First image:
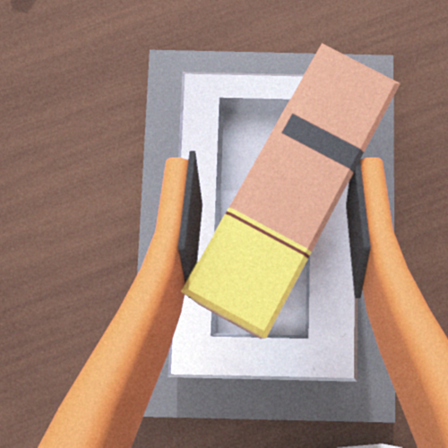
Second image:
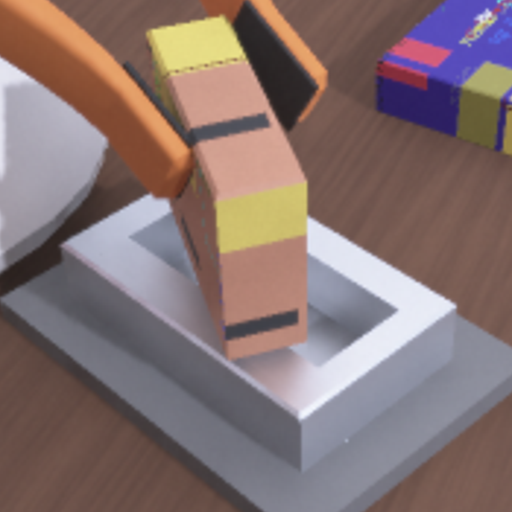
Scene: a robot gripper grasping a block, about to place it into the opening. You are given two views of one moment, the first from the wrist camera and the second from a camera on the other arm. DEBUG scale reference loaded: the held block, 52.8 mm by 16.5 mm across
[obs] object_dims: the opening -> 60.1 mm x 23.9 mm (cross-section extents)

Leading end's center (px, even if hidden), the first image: [282, 225]
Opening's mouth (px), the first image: [262, 214]
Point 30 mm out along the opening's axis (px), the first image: [260, 195]
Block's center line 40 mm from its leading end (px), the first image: [294, 186]
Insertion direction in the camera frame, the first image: [0.00, 0.15, 0.99]
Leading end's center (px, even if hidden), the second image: [232, 266]
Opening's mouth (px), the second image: [258, 272]
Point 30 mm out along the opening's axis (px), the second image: [251, 155]
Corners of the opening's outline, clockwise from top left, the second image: [128, 236], [207, 190], [400, 310], [318, 368]
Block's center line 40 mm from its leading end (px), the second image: [221, 112]
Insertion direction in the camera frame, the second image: [0.04, 0.67, 0.74]
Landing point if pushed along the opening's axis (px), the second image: [233, 276]
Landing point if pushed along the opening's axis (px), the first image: [281, 226]
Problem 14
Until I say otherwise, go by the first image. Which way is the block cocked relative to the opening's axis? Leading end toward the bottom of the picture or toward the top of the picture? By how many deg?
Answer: Down, 3.6°
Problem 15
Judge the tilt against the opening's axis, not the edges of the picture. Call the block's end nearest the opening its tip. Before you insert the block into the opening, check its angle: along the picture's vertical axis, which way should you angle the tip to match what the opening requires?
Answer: Up
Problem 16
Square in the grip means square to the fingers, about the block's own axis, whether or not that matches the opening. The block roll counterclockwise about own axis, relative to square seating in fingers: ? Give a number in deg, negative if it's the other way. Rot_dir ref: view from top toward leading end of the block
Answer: -28.2
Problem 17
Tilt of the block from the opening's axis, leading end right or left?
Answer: Left
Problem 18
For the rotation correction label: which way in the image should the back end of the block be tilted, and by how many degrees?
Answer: Left, 2.4°
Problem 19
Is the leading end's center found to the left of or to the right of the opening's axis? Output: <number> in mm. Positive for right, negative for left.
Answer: 5
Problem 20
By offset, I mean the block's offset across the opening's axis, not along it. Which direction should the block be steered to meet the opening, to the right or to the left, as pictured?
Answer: It should be steered to the left.
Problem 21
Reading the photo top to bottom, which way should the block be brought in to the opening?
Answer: Toward the top
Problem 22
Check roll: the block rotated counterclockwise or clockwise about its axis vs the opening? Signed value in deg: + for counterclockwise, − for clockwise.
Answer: -27.0
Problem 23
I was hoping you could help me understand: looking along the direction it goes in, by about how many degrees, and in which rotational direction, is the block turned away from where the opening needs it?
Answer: 27.0° clockwise
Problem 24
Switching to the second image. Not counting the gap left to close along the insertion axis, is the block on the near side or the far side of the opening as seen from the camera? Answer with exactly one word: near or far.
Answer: near
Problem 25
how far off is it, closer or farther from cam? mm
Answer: closer, 1 mm
